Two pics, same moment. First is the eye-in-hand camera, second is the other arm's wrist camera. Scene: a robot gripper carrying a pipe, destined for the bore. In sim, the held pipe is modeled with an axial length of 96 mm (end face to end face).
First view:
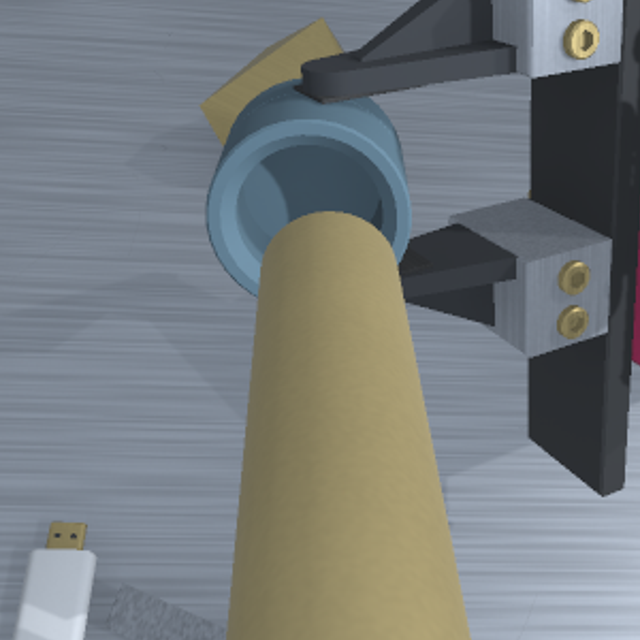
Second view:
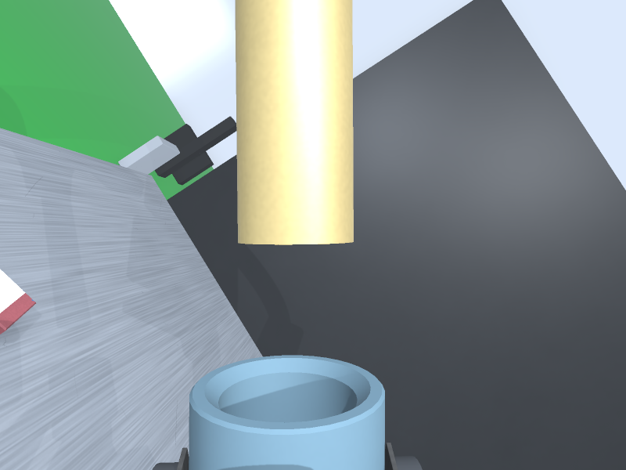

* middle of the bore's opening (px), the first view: (309, 220)
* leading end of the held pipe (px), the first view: (329, 275)
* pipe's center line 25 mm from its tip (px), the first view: (335, 385)
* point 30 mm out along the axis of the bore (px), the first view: (300, 319)
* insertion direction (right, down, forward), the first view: [-0.06, -0.43, 0.90]
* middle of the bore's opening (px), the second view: (288, 383)
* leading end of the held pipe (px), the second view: (296, 241)
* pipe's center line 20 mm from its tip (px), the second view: (294, 97)
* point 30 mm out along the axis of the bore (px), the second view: (289, 179)
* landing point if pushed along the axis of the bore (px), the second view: (295, 391)
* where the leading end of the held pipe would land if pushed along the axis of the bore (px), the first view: (331, 212)
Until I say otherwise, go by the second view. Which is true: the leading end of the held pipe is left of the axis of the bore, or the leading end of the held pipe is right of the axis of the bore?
right
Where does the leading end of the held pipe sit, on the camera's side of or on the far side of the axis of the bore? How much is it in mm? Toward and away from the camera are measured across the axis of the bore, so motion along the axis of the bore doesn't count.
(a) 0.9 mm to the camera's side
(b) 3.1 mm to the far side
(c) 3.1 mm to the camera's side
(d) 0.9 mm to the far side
c
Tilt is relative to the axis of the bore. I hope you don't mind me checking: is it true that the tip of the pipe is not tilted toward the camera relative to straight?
Yes
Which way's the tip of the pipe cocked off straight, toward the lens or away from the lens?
Away
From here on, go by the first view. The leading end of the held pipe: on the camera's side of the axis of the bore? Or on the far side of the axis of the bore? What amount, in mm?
1.4 mm to the camera's side
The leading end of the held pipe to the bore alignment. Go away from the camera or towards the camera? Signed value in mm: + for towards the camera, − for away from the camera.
-1.4
